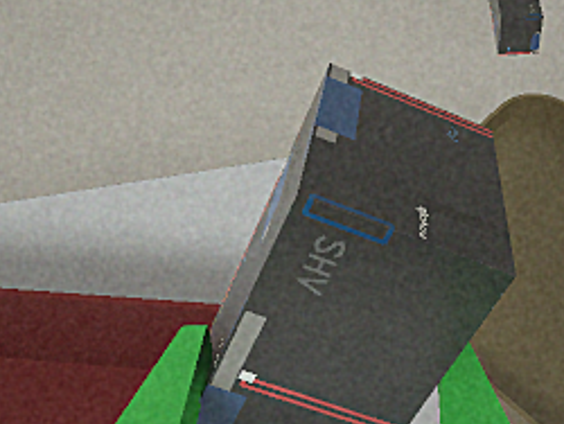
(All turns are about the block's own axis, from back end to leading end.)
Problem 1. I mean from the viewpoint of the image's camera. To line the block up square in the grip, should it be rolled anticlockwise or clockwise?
anticlockwise

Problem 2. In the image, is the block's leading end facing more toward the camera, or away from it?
away
